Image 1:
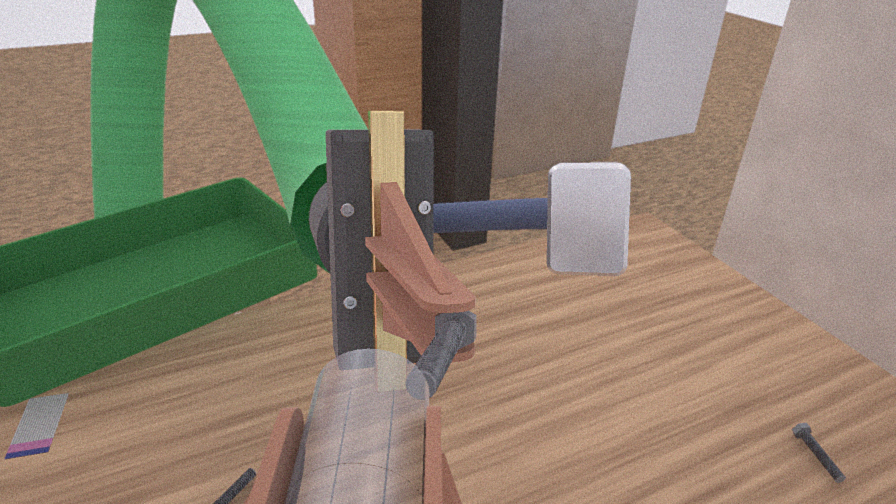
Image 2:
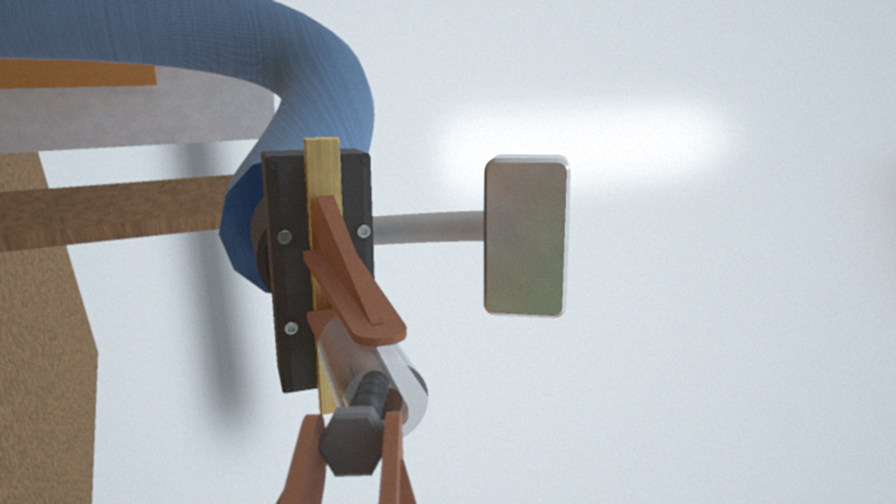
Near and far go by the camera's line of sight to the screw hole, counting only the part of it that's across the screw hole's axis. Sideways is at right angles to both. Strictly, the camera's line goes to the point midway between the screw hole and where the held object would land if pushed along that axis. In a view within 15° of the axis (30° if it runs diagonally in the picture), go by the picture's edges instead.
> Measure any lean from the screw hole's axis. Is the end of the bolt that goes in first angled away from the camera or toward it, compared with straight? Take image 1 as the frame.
toward
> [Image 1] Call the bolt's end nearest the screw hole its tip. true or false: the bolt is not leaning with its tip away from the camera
true
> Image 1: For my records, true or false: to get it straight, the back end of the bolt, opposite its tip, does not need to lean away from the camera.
True
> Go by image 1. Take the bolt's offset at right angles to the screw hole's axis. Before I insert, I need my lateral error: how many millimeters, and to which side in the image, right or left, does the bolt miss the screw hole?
8 mm, right
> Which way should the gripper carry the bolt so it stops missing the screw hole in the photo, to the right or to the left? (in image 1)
It should carry it to the left.
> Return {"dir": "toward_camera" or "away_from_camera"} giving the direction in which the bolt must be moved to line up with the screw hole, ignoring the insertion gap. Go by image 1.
{"dir": "toward_camera"}
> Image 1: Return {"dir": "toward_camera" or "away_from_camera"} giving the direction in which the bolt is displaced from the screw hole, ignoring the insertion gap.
{"dir": "away_from_camera"}
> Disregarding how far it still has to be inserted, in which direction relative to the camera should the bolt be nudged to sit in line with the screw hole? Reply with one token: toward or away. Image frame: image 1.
toward
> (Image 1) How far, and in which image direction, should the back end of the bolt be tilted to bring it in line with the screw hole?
14° to the left
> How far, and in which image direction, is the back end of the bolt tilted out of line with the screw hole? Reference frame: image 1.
14° to the right
